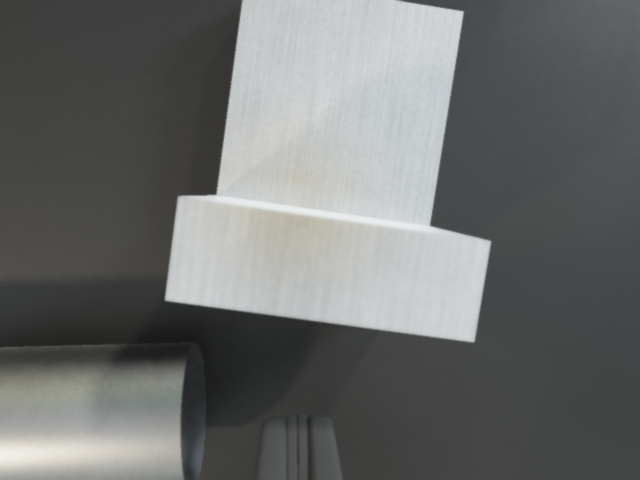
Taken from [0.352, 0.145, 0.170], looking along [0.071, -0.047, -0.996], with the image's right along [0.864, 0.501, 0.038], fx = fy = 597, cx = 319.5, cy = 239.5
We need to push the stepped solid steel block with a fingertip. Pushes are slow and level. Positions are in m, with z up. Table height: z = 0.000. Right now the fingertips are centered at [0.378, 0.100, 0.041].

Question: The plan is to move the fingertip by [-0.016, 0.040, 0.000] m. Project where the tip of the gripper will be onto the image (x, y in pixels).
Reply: [324, 235]

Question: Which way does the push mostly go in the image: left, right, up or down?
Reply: up

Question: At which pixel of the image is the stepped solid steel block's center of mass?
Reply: [328, 183]

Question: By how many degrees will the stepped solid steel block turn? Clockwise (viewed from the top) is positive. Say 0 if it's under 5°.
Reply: 0

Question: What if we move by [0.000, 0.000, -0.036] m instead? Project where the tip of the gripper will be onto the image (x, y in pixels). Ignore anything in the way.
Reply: [297, 377]

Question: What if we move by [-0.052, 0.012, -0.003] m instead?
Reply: [118, 263]

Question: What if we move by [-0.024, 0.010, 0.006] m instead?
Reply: [224, 342]

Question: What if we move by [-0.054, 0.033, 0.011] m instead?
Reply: [143, 173]
